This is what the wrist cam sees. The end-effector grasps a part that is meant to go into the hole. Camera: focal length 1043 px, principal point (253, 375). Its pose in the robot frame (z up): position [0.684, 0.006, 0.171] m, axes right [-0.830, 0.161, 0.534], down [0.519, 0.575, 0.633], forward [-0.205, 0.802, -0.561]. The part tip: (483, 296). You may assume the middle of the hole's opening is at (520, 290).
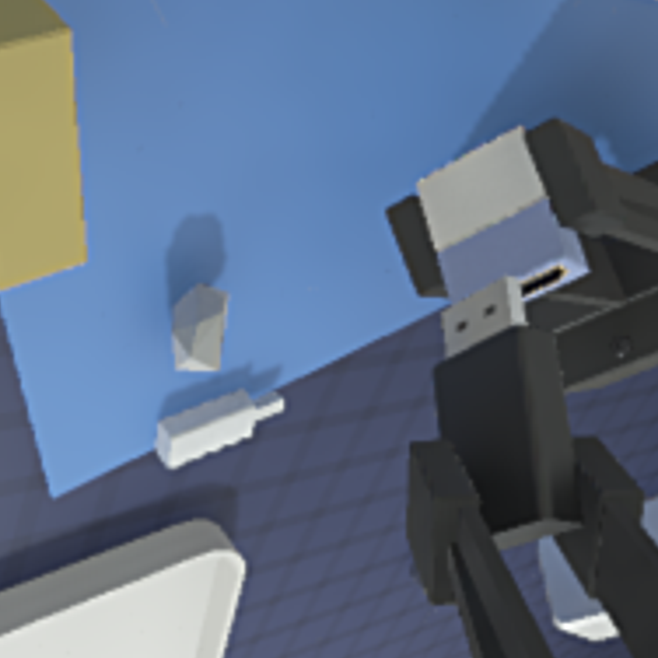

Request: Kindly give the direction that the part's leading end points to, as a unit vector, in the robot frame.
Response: [-0.53, -0.24, -0.82]
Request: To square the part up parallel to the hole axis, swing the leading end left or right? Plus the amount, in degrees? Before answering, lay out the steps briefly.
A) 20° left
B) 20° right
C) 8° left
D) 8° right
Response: Leading end at (483, 296)
30 mm back along its center line: (508, 486)
If it were straight, that would be at (540, 482)
The difference has a component of 31.0 px left
At about 7.24 px/mm, that's 31.0 / 7.24 = 4.3 mm
Its rear end leans asin(4.3 / 30) = 8° that way, so its leading end points right
Final answer: C
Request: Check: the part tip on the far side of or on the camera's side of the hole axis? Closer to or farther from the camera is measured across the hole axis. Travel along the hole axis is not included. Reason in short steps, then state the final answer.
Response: Leading end at (483, 296), hole at (520, 290)
Gap along the axis ≈ 1.2 mm
Pushed straight in, it lands at (481, 289)
Its miss has a component of 13.3 px towards the camera
Scale that way ≈ 2.51 px/mm
Offset = 13.3 / 2.51 = 5.3 mm
Final answer: Camera's side
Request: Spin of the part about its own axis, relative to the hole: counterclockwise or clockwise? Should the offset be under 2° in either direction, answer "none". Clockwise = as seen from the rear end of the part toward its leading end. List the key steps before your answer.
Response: Across its leading end, its midline runs from (452, 313) to (516, 277)
Matched to the hole, that would run from (442, 309) to (526, 281)
So it's rolled about 20° counterclockwise
Final answer: Counterclockwise
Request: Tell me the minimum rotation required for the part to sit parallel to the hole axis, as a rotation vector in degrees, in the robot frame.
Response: [0, -8, 2]
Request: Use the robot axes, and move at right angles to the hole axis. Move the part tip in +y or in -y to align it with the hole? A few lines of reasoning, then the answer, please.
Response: Move right ≈ 5.5 mm, along [-0.87, -0.21, 0.45]
Move away from the camera ≈ 5.3 mm, along [-0.30, 0.94, -0.14]
y: 5.5 × -0.21 + 5.3 × 0.94 = 3.8 mm
Final answer: +y
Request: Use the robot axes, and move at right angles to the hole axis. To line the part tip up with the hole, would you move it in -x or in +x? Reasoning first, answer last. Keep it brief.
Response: Move right ≈ 5.5 mm, along [-0.87, -0.21, 0.45]
Move away from the camera ≈ 5.3 mm, along [-0.30, 0.94, -0.14]
x: 5.5 × -0.87 + 5.3 × -0.3 = -6.4 mm
Final answer: -x
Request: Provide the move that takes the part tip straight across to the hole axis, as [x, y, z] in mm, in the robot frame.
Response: [-6.4, 3.8, 1.7]
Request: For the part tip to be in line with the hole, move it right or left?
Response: Right
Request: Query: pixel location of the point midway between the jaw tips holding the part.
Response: (500, 487)
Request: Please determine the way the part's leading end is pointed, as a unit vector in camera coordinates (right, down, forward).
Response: [-0.04, -0.93, 0.38]
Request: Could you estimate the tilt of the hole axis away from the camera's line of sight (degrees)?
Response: 68°
